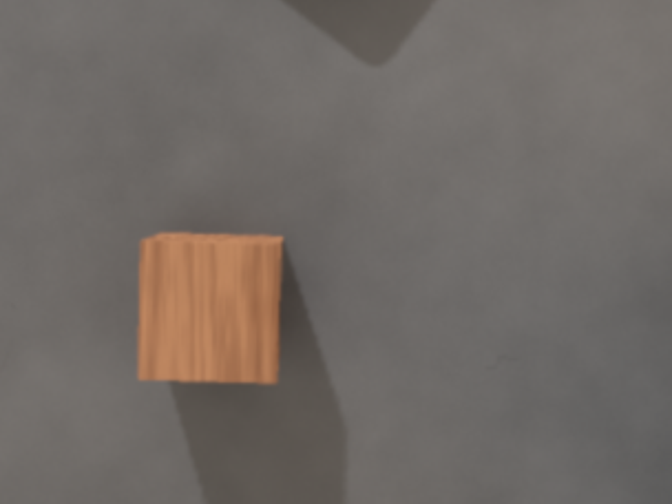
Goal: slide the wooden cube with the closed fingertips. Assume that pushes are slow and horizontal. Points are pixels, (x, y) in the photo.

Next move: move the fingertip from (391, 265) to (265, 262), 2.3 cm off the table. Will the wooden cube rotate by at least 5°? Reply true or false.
true

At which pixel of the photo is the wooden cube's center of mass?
(215, 302)
